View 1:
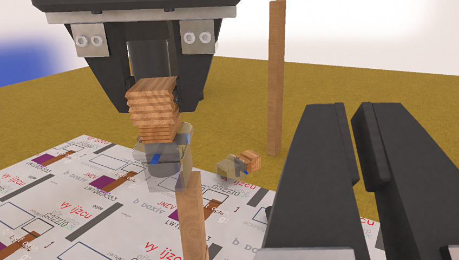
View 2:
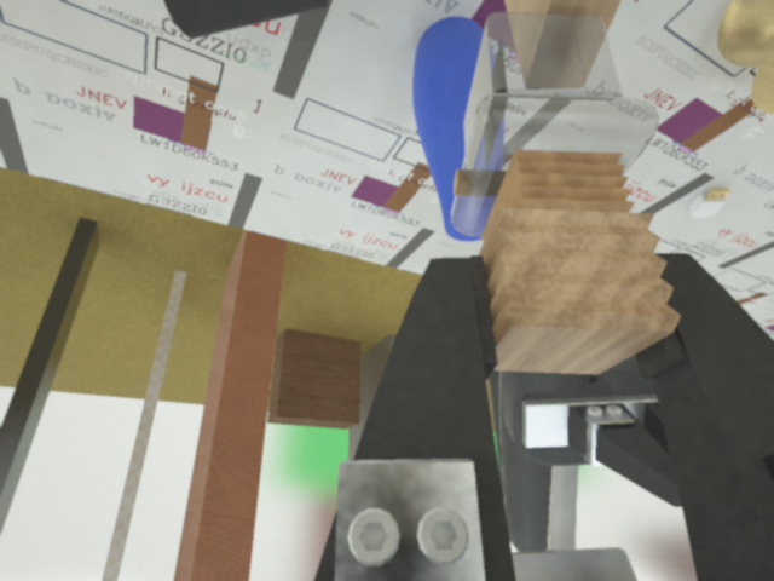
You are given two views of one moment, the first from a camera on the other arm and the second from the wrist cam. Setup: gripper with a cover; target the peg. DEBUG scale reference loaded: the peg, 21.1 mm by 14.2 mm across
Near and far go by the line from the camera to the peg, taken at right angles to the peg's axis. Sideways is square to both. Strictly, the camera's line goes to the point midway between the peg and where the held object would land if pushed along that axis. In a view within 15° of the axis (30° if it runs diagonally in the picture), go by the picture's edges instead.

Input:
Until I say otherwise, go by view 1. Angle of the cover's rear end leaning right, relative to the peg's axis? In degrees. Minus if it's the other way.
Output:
-3

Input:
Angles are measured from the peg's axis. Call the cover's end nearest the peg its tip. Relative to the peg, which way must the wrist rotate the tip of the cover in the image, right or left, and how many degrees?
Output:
Left, 3 degrees

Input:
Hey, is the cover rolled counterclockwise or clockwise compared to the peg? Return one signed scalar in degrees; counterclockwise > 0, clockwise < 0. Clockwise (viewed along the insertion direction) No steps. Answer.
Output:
-1

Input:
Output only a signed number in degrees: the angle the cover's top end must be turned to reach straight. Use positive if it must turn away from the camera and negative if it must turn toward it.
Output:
2

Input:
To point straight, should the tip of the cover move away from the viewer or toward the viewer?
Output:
toward

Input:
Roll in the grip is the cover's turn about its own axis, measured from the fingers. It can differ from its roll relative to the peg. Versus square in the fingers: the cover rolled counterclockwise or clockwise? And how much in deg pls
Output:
1° clockwise

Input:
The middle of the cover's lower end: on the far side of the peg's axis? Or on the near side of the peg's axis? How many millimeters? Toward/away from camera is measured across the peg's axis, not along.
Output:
2.1 mm to the near side

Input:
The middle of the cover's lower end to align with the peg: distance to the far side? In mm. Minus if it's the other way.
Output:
2.1
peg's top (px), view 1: (188, 179)
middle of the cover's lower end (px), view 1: (172, 178)
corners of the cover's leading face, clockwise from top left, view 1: (161, 166), (193, 164), (185, 191), (148, 192)
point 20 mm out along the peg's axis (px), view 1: (185, 153)
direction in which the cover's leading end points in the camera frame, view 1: [0.09, 0.89, 0.45]
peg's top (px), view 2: (569, 47)
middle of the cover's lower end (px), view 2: (524, 78)
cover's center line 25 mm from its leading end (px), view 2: (536, 165)
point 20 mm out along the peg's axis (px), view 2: (589, 110)
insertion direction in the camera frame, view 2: [-0.01, -0.89, 0.46]
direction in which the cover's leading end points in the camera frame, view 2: [0.04, -0.91, 0.42]
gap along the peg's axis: 3.9 mm
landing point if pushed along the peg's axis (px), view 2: (521, 67)
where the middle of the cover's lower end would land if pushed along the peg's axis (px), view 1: (172, 183)

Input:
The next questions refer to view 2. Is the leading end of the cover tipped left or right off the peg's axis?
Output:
right
